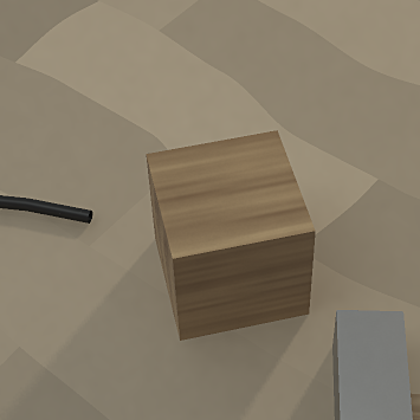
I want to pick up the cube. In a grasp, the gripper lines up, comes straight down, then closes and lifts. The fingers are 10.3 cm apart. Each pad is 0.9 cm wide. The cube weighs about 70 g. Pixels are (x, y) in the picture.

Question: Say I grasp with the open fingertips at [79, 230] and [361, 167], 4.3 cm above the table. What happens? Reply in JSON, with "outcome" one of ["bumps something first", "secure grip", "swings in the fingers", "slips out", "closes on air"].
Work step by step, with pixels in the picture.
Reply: Way in: clear.
The fingers overlap it by 0.6 cm from their tips.
Width at the pads: 4.8 cm
Once gripped, the pads press on it head-on.
Weight: about 70 g
Center of mass: [228, 235], 0.2 cm horizontally from the middle of where it's gripped
The pads can hold that.
Answer: {"outcome": "secure grip"}
